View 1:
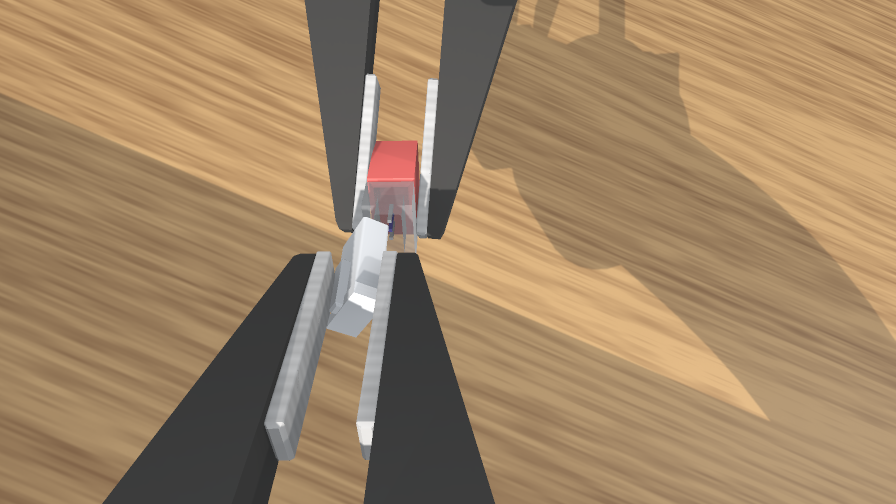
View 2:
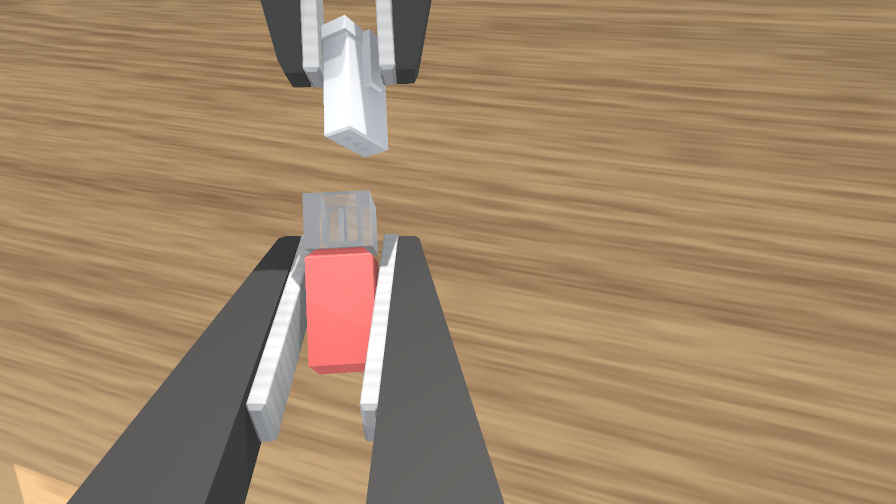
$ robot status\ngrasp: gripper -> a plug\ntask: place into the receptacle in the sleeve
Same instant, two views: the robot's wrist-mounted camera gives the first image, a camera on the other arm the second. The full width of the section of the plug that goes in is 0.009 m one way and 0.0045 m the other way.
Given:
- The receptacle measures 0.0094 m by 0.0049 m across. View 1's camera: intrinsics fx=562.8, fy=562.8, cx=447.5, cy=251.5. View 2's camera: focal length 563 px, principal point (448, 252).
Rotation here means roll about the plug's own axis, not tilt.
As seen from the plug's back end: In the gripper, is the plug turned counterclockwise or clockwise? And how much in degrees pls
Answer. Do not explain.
clockwise, 32°
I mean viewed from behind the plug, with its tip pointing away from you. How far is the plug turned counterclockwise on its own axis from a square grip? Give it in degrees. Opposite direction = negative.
-32
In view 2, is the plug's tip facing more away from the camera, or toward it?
toward
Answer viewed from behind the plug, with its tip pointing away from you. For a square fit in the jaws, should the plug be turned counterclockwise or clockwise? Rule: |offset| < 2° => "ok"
counterclockwise
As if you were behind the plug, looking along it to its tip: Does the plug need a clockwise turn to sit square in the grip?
no
